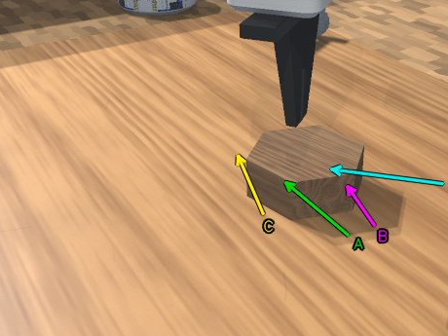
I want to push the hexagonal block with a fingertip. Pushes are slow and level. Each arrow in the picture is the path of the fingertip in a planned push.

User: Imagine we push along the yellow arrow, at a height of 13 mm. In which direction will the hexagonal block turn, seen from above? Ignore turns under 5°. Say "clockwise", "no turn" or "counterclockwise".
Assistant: clockwise
